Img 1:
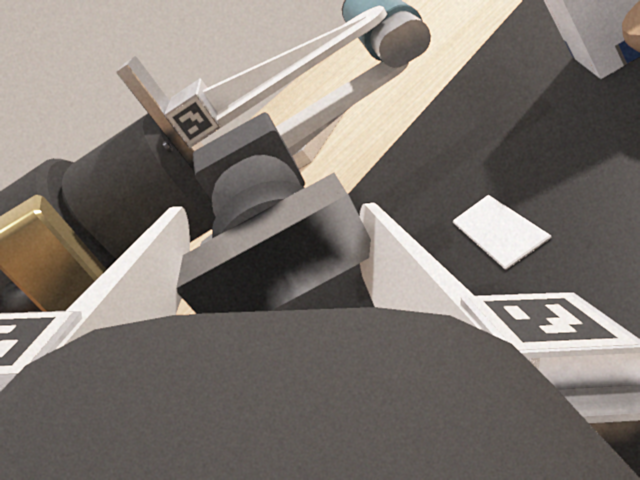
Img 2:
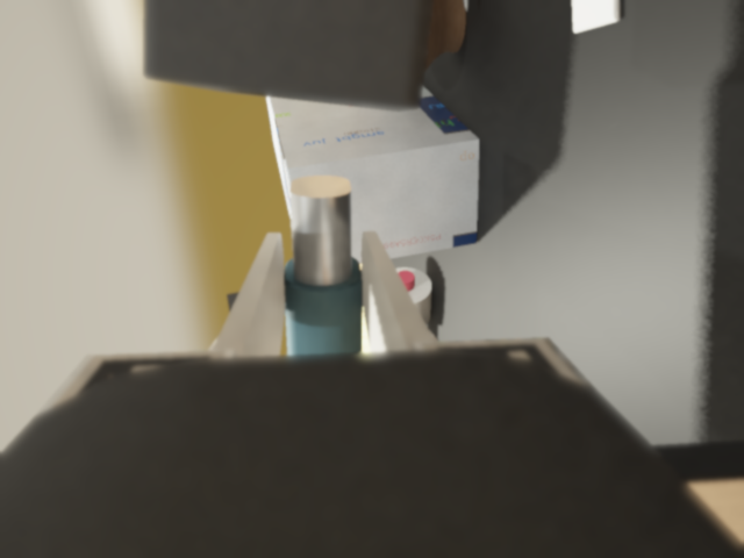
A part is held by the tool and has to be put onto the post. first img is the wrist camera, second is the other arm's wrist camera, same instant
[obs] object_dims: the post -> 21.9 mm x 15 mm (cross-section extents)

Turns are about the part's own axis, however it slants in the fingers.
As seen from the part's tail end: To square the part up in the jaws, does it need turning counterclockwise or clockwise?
Clockwise

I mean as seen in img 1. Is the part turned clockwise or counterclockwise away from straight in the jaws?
Counterclockwise

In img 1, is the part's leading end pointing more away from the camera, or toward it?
Away

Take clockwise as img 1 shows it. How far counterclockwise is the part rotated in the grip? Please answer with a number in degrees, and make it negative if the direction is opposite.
27

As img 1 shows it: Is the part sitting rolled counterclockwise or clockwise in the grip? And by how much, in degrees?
Counterclockwise, 27°
